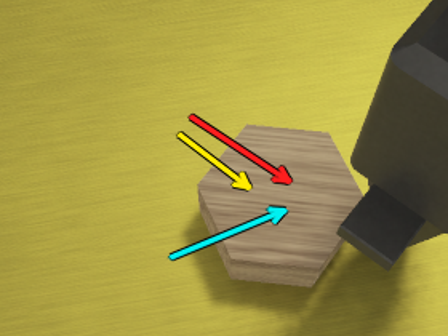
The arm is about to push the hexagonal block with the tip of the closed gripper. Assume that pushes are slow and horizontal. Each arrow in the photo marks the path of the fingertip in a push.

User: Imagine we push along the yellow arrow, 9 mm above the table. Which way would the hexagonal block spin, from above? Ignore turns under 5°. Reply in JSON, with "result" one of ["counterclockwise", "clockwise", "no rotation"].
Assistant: {"result": "no rotation"}
